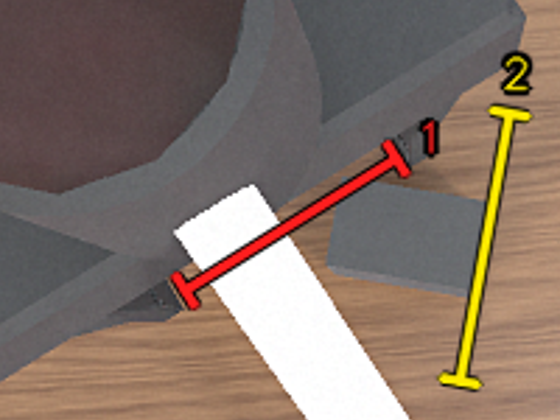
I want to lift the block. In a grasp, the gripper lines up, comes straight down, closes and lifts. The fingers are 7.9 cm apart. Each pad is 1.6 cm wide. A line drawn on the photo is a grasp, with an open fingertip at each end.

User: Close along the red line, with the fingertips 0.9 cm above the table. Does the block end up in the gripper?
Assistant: No
